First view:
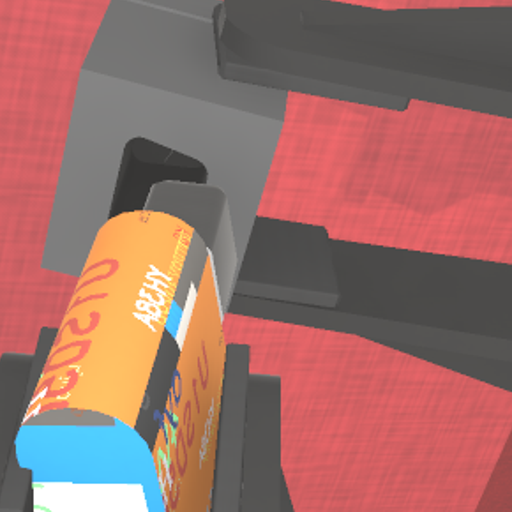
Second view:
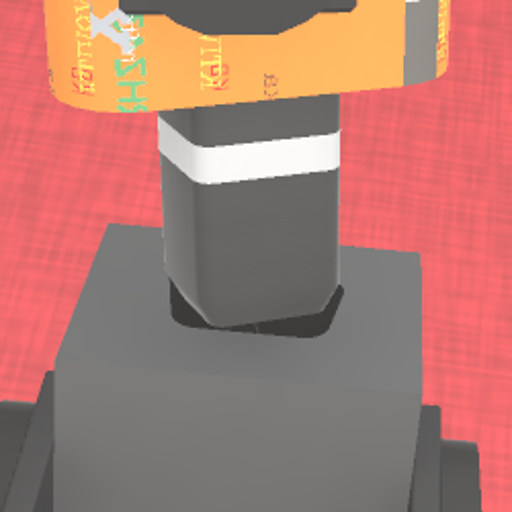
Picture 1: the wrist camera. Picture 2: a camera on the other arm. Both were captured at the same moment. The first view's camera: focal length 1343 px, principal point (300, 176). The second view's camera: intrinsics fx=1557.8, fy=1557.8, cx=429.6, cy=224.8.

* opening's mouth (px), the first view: (157, 197)
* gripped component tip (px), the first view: (198, 218)
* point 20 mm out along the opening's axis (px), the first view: (123, 320)
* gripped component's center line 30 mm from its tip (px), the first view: (131, 444)
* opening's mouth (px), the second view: (253, 301)
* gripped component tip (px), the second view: (258, 300)
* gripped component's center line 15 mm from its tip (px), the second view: (254, 86)
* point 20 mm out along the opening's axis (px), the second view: (273, 31)
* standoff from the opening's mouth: 0.003 m
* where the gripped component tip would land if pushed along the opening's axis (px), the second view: (255, 334)
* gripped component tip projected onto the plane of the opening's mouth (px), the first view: (202, 204)
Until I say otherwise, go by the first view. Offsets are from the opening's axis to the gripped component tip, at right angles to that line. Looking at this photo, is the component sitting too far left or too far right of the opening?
It's sitting too far right.
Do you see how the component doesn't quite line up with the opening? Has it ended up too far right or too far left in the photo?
It's ended up too far right.
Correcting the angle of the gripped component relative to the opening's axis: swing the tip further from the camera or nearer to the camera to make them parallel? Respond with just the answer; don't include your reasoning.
further
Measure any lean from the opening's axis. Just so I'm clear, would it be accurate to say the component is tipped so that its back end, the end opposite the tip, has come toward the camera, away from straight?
No
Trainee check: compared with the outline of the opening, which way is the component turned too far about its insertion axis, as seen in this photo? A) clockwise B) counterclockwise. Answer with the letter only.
B
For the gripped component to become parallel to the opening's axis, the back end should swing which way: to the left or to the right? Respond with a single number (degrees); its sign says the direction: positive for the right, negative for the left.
+2.4
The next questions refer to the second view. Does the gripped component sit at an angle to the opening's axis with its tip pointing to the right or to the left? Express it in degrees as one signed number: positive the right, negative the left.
+4.6
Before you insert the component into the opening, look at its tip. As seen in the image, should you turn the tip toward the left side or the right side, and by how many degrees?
The left side, 4.6 degrees
